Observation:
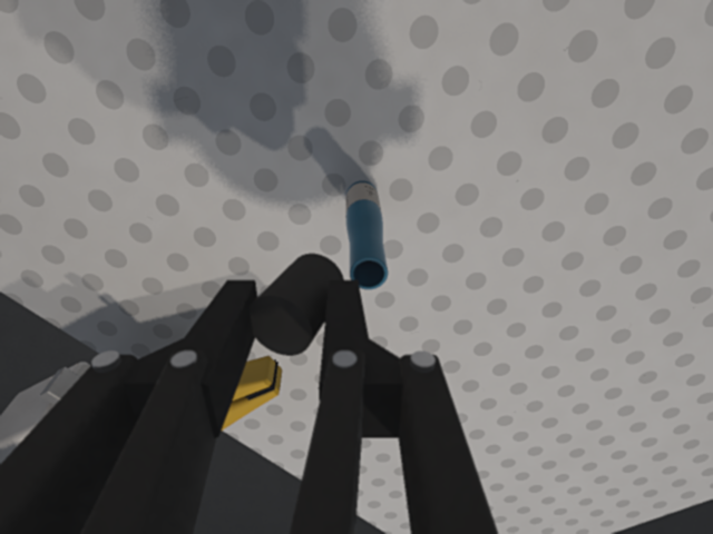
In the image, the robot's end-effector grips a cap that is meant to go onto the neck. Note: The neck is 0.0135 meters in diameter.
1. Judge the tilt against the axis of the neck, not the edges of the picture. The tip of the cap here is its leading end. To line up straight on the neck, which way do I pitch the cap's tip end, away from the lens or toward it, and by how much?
Toward the lens, 2°

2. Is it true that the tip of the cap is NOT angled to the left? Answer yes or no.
yes

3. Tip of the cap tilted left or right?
Right

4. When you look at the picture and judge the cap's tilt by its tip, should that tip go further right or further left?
The tip should go further left.

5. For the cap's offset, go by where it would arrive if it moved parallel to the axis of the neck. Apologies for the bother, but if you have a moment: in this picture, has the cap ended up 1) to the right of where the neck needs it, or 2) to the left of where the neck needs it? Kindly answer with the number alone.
2

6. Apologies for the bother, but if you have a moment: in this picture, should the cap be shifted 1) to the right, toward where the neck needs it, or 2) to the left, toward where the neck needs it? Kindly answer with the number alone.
1

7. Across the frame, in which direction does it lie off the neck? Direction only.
left

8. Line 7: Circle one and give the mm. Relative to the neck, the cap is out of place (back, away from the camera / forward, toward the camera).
Forward, toward the camera, 2.1 mm

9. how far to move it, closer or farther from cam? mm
farther, 2.1 mm

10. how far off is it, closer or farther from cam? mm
closer, 2.1 mm
